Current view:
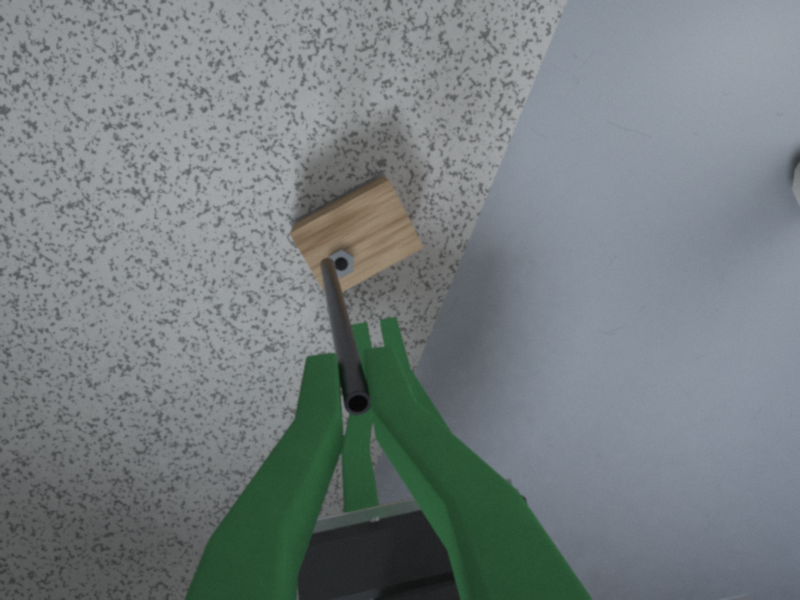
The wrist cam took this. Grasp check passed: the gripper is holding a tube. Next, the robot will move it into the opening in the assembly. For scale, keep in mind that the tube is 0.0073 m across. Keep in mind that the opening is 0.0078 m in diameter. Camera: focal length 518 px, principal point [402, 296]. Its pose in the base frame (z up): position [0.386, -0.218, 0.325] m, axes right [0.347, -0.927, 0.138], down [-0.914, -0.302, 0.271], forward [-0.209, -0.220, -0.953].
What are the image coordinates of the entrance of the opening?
[341, 264]
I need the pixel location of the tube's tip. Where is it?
[327, 264]
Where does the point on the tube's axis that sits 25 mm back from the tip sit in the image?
[330, 279]
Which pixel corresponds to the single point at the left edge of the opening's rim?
[333, 264]
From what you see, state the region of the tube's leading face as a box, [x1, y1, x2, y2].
[319, 257, 334, 271]
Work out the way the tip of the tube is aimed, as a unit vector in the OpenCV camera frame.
[-0.19, -0.33, 0.92]
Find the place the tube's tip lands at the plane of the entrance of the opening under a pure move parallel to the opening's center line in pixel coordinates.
[327, 255]
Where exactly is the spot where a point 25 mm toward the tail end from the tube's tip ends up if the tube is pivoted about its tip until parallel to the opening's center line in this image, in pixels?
[327, 276]
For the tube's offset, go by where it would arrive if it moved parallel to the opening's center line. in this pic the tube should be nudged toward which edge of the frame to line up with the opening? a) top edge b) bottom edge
b
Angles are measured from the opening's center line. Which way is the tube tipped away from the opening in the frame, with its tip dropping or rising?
rising
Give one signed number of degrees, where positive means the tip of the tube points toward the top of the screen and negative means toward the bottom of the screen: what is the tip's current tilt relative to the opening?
3.7
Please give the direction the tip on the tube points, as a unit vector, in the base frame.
[0.04, 0.08, -1.00]
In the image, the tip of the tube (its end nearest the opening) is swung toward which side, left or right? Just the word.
left
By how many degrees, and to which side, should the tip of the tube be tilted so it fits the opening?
3.2° to the right
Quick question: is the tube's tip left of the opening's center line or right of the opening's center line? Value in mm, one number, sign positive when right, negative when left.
-7.3
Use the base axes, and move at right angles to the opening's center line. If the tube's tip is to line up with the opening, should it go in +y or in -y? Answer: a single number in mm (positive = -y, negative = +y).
8.6
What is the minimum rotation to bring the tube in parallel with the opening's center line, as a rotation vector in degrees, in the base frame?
[-4, 2, 0]
